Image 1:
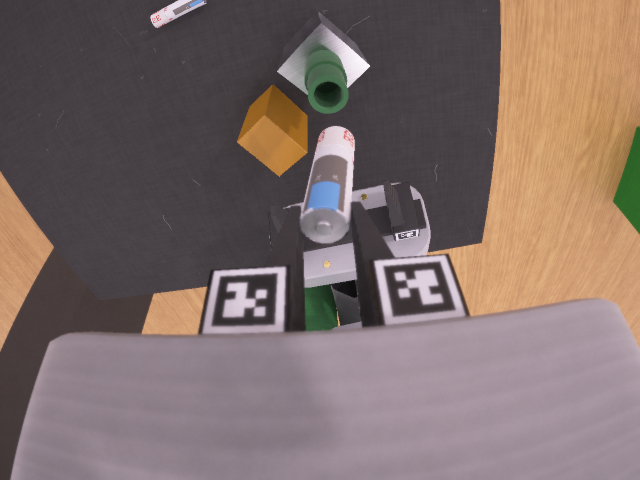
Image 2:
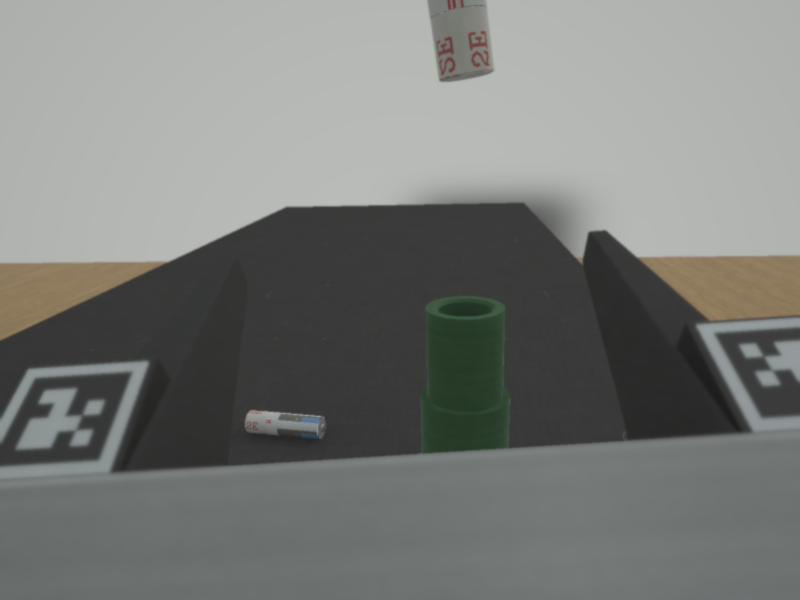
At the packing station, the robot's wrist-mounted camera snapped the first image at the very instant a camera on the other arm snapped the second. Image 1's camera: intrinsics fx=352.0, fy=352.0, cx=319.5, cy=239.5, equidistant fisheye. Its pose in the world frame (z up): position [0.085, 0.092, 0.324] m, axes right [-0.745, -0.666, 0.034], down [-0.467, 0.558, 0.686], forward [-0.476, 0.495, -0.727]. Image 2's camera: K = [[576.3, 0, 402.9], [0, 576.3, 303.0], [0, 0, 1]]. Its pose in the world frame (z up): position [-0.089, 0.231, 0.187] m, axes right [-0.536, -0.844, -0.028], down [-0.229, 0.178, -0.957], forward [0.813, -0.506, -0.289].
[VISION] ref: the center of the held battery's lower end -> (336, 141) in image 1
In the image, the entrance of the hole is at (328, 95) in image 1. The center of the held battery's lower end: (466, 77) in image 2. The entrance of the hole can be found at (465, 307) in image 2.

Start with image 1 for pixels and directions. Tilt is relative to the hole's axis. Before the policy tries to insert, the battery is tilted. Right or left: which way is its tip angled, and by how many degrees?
Right, 8 degrees

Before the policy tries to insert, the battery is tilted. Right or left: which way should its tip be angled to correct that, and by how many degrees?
Left, 8 degrees

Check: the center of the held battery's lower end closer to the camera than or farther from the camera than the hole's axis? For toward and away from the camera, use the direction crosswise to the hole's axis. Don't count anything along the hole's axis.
closer

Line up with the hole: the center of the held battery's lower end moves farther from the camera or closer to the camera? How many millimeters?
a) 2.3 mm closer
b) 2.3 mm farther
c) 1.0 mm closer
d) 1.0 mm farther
b

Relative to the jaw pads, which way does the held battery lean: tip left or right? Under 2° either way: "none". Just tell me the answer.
right

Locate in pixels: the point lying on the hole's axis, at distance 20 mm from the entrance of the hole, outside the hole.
(330, 108)

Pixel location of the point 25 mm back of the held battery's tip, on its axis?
(331, 176)

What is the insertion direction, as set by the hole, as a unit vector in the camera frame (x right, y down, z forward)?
[-0.03, -0.69, 0.73]

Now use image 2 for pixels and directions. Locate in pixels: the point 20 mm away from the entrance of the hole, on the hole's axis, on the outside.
(465, 236)

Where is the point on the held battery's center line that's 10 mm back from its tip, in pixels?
(461, 34)

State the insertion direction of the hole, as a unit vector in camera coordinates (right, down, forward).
[0.03, 0.96, 0.29]

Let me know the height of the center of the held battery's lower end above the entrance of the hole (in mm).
60.7

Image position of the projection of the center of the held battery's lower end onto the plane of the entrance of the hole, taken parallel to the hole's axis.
(466, 304)

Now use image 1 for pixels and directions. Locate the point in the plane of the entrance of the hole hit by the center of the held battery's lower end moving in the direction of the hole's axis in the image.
(328, 91)
